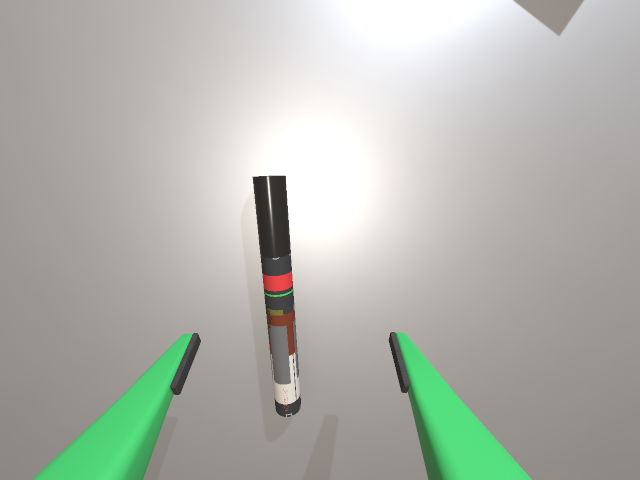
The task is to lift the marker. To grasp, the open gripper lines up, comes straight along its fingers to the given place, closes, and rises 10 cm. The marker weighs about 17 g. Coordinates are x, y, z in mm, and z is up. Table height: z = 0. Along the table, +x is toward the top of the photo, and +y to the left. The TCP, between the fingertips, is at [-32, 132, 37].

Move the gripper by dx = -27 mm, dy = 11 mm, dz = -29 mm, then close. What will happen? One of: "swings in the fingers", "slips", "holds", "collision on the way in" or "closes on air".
holds
